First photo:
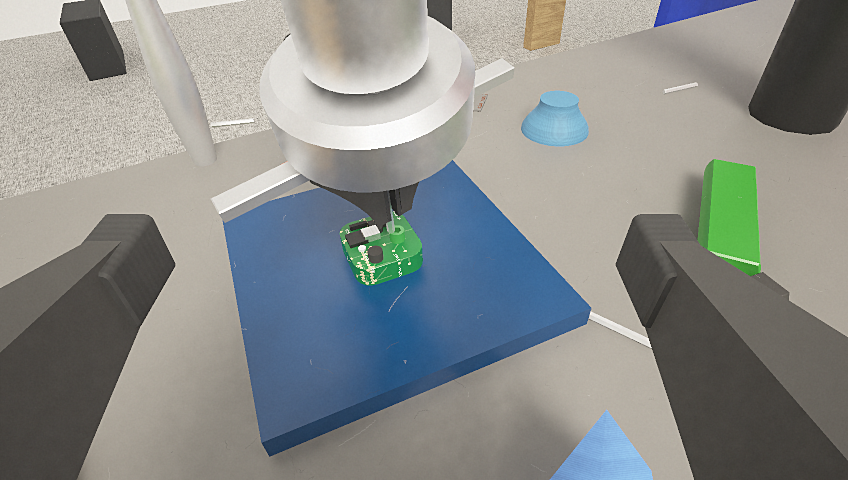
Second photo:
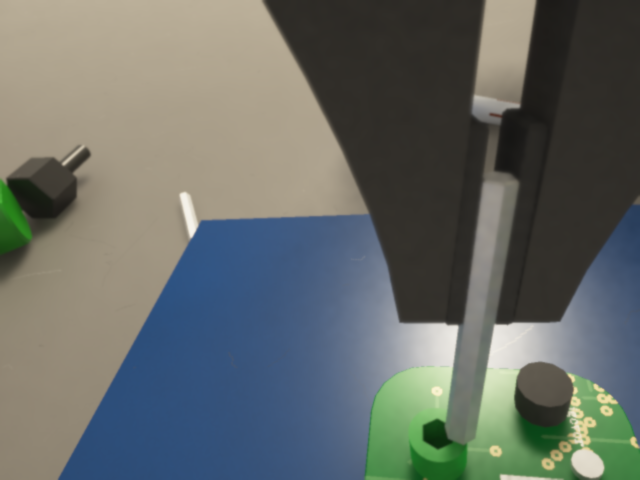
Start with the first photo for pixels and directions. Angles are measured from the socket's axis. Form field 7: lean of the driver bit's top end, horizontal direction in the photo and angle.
Left, 2°
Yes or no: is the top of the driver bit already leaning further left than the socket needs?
yes
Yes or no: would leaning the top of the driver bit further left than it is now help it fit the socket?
no
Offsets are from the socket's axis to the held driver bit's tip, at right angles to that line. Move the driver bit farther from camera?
Yes
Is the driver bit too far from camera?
No
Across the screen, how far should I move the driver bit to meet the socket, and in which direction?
3 mm to the right
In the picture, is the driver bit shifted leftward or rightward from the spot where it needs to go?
It's shifted leftward.
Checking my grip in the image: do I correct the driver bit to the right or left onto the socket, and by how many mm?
Right, 3 mm
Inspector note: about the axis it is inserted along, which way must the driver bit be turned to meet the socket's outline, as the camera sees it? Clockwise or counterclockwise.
clockwise
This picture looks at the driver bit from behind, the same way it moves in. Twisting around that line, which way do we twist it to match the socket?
Clockwise.
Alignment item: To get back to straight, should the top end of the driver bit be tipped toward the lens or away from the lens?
The top end should be tipped 15° away from the lens.
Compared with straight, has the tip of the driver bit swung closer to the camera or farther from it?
farther
